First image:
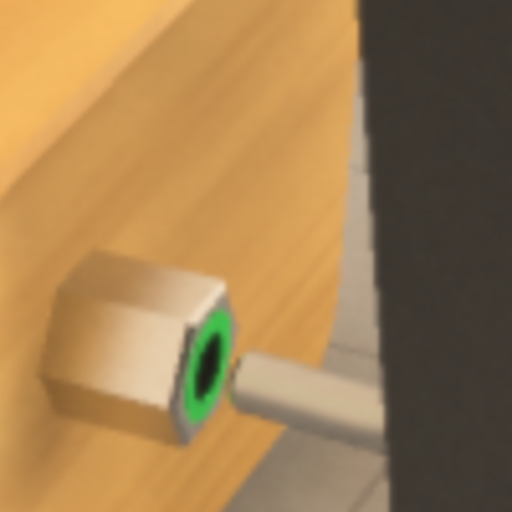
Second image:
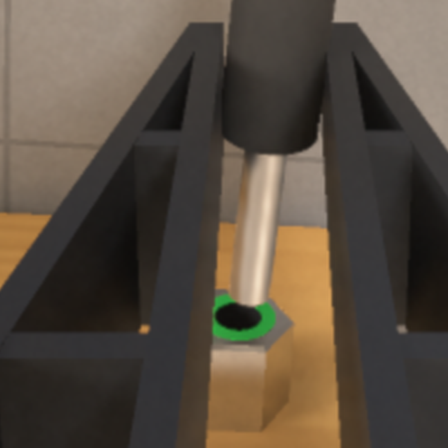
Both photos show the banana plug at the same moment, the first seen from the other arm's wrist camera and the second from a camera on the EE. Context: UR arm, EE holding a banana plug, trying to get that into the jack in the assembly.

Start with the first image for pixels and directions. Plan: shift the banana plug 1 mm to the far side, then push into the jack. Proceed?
Not yet. Tilt the banana plug's back end 2° to the far side, pivoting on its tip. Then make that move, and slide it straight in.
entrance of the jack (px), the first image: (208, 366)
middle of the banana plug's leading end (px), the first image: (237, 377)
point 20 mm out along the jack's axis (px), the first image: (503, 443)
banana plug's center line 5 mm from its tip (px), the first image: (308, 398)
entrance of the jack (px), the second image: (238, 316)
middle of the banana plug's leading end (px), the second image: (248, 298)
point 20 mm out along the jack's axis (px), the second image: (247, 131)
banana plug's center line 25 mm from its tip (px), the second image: (276, 60)
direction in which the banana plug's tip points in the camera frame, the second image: [-0.11, 0.94, 0.33]
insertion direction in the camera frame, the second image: [-0.05, 0.94, 0.33]
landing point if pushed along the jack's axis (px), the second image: (247, 319)
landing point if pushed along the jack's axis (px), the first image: (202, 368)
